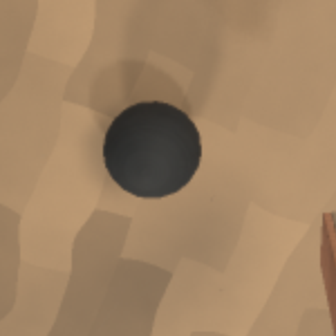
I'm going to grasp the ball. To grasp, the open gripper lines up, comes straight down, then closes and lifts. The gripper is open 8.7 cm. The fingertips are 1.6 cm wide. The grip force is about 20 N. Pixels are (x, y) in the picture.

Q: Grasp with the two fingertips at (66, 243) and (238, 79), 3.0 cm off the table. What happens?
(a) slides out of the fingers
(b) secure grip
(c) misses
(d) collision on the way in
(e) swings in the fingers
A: a
